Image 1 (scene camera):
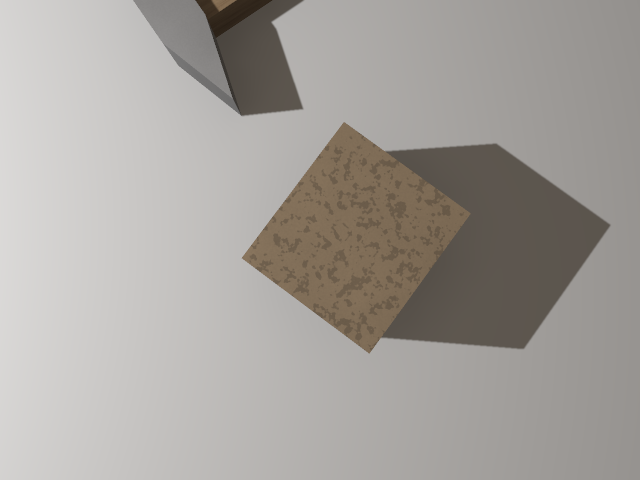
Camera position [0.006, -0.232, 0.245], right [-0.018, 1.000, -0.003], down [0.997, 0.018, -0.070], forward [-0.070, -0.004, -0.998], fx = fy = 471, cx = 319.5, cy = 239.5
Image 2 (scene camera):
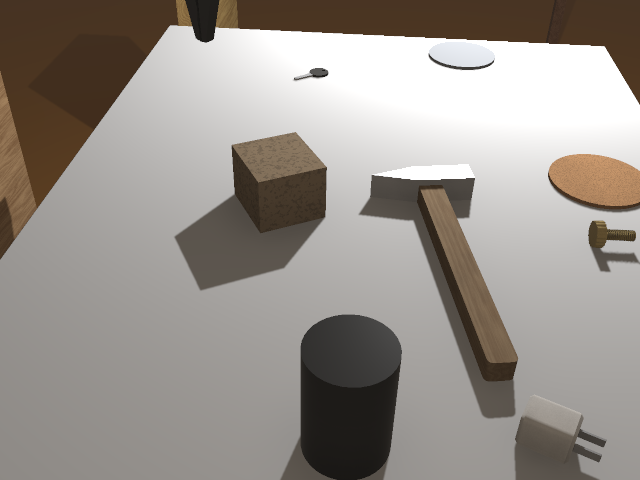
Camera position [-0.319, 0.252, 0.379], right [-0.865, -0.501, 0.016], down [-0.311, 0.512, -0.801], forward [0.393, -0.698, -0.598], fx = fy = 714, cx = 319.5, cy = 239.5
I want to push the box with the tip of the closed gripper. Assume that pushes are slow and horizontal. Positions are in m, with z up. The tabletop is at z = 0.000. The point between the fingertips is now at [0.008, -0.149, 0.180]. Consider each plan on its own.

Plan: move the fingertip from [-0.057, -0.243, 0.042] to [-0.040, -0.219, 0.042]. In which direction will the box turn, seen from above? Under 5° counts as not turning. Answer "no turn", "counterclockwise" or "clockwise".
clockwise

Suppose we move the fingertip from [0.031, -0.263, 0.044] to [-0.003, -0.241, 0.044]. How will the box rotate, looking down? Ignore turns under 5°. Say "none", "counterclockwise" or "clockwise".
clockwise

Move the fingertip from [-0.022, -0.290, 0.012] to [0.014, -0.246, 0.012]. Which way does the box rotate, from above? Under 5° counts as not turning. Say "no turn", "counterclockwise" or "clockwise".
counterclockwise

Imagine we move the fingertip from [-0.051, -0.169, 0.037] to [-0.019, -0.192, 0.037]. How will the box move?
It slides, and turns clockwise by about 15° (seen from above).

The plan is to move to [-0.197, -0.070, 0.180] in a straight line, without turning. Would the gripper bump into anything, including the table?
No.

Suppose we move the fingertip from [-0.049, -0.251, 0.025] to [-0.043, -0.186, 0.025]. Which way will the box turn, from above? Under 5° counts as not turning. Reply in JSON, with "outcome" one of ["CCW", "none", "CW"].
{"outcome": "CW"}

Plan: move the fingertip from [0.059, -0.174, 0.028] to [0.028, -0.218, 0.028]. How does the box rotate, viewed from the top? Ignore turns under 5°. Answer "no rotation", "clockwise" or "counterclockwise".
clockwise

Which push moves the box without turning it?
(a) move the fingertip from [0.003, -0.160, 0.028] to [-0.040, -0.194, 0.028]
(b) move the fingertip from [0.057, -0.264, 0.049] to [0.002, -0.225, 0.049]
(b)

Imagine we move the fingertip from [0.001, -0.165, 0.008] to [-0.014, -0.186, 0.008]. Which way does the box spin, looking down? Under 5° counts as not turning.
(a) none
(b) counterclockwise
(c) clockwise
b

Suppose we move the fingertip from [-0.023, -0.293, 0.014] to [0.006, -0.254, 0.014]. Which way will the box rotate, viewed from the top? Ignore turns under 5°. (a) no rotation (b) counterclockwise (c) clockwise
b

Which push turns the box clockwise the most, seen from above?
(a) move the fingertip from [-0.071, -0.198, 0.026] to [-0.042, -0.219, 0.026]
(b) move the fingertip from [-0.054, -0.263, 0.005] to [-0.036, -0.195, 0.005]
(b)
